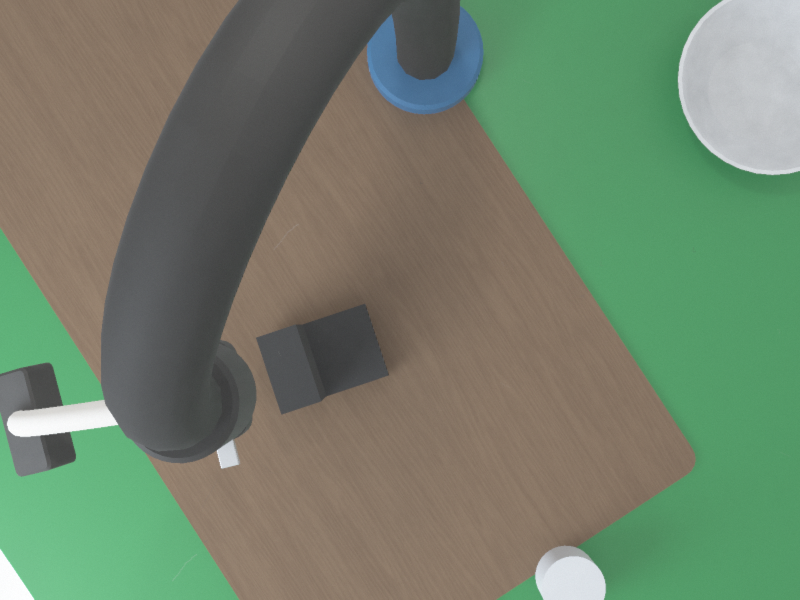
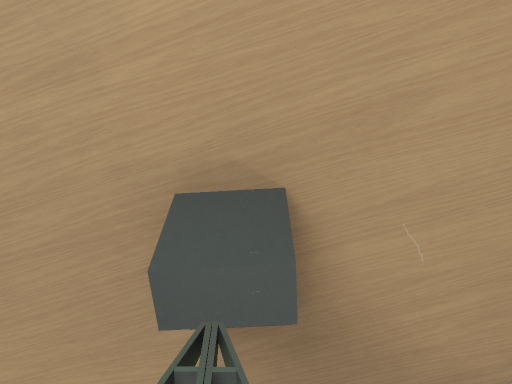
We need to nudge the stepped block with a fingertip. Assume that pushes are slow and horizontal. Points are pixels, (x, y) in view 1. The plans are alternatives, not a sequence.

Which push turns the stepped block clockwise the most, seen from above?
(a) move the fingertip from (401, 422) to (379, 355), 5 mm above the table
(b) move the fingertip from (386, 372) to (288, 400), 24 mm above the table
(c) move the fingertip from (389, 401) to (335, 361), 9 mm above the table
(b)

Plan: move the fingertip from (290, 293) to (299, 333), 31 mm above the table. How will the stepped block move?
It slides along with almost no turn.

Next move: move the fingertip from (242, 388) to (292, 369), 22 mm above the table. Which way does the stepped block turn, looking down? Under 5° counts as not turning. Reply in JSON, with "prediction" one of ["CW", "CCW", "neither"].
{"prediction": "neither"}

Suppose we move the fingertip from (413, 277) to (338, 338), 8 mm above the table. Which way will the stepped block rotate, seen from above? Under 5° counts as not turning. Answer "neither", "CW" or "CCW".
neither

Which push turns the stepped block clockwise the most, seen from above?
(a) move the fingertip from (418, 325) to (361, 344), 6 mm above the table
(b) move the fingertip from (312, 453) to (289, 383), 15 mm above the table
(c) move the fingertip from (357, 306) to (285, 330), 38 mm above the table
(b)

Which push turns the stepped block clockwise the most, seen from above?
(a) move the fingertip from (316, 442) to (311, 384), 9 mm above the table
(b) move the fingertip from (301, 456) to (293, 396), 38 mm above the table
(b)
